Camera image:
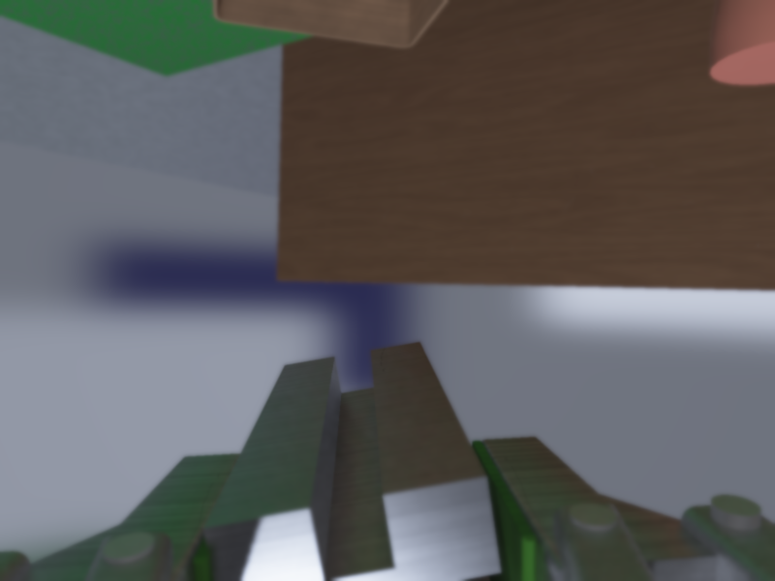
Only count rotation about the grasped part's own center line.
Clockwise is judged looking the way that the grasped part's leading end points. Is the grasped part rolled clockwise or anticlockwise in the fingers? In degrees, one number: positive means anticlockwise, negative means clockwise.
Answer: 7.4
